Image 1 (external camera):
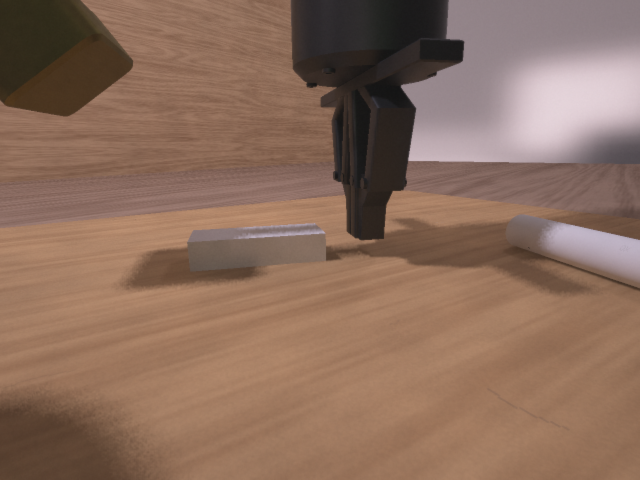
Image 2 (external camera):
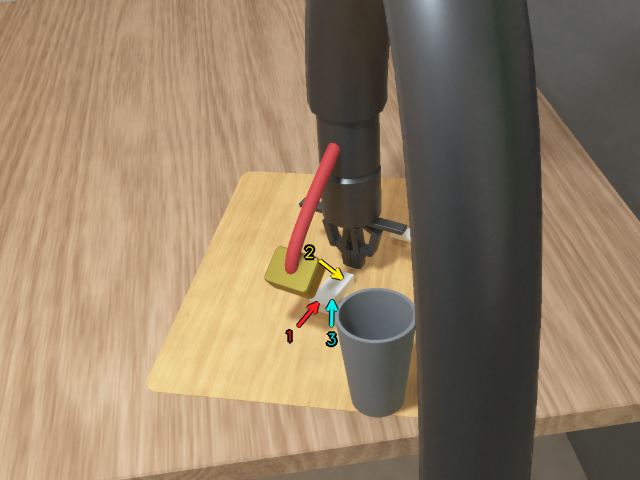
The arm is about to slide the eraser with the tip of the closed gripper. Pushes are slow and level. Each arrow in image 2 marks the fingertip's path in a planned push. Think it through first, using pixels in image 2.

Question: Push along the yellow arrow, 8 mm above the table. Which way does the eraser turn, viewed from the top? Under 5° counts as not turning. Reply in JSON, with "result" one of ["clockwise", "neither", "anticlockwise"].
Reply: Center of mass: (332, 291)
Path: (320, 261) to (341, 277)
Looking along the push, its line passes 20 mm left of the center of mass.
Pushing on the left turns it clockwise.
Answer: {"result": "clockwise"}
